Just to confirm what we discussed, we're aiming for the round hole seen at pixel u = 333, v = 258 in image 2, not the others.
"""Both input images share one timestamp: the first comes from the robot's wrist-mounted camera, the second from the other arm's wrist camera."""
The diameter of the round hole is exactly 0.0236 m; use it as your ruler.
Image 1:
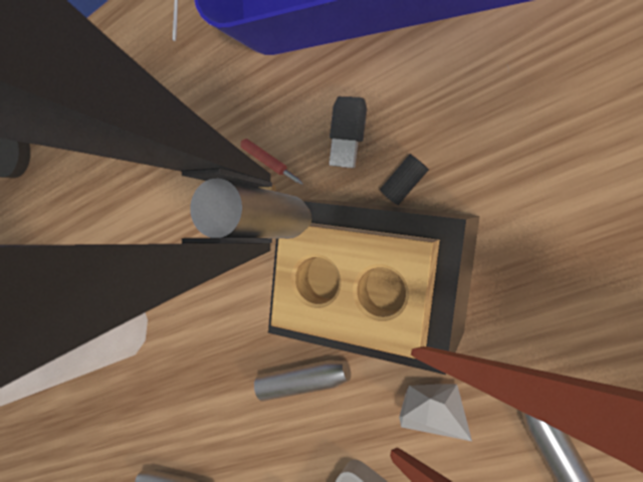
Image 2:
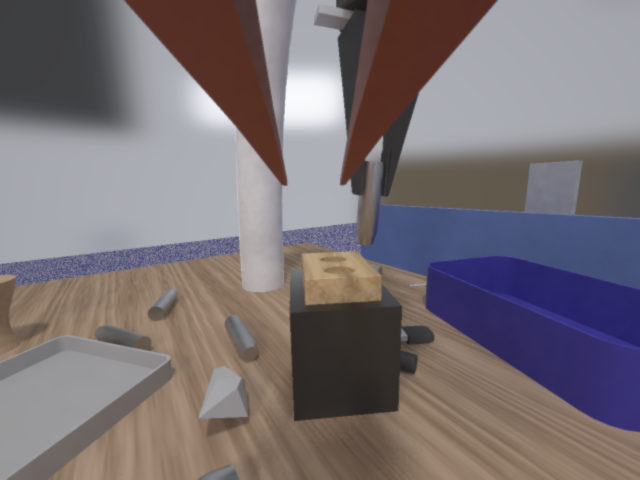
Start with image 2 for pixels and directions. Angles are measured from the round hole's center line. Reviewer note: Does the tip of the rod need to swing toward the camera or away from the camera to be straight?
The tip needs to swing 2° toward the camera.

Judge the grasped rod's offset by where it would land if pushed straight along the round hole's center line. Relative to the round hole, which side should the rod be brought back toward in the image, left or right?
Left

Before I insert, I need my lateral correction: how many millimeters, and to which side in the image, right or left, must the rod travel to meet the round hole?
28.3 mm, left

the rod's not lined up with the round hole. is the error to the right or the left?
to the right

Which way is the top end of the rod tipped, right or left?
It's tipped right.

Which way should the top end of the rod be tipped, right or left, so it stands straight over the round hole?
It should be tipped left.

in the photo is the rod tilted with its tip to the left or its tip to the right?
left

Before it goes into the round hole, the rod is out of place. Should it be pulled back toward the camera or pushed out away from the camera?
Pulled back

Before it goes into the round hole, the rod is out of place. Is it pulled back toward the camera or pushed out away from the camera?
Pushed out
